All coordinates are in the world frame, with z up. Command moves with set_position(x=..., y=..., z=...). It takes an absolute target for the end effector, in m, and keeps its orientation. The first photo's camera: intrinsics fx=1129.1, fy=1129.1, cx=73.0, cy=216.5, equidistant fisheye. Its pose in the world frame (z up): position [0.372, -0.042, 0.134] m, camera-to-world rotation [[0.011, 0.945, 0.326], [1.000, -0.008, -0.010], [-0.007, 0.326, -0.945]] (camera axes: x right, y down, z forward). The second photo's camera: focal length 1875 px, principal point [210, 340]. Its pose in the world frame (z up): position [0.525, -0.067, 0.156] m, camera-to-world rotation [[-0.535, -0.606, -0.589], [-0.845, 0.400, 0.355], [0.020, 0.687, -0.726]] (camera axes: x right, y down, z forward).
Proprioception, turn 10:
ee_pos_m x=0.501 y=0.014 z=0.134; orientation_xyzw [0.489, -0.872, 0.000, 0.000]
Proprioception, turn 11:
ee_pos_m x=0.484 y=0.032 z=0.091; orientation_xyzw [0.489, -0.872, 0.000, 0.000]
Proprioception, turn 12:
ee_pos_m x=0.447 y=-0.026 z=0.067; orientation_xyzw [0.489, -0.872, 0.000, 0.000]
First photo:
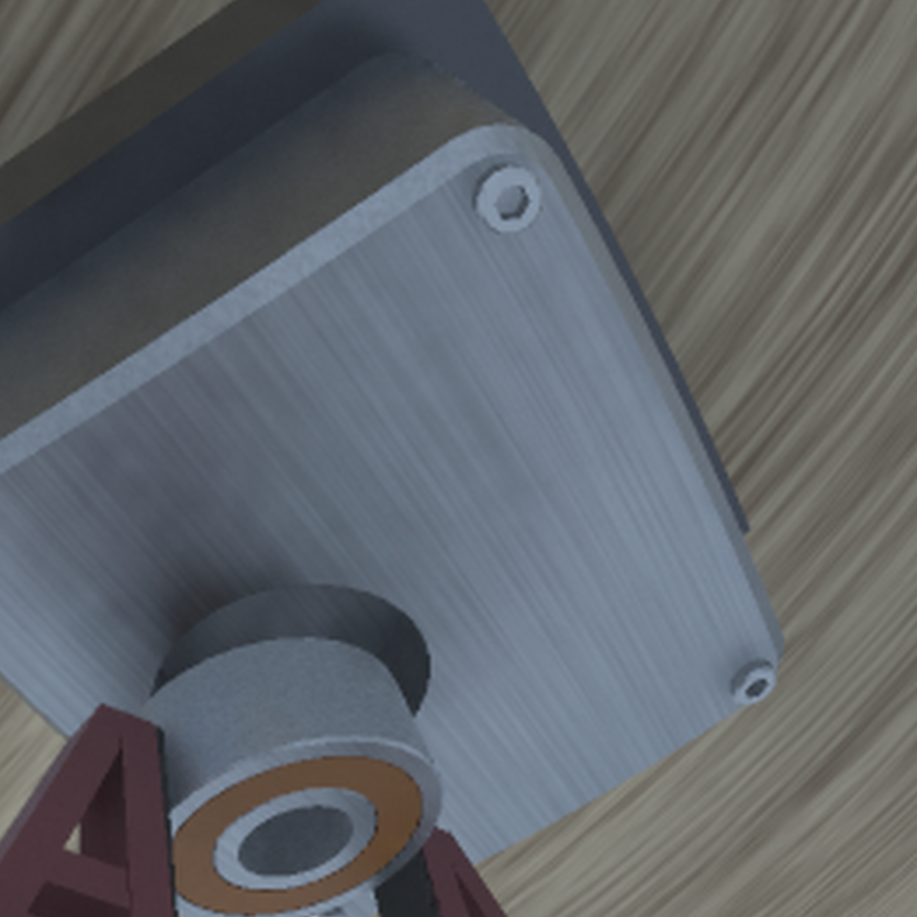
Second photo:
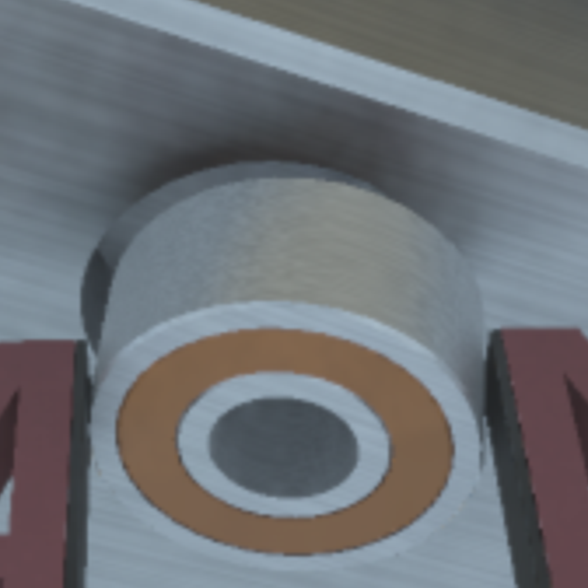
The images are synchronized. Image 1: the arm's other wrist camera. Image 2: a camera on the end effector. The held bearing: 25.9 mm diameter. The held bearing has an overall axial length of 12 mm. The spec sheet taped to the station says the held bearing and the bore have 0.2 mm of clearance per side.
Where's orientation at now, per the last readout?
[0.489, -0.872, 0.000, 0.000]
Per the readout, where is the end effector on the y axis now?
-0.026
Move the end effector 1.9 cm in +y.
set_position(x=0.447, y=-0.007, z=0.067)
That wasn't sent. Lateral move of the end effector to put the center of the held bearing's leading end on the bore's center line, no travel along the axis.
set_position(x=0.446, y=-0.023, z=0.067)
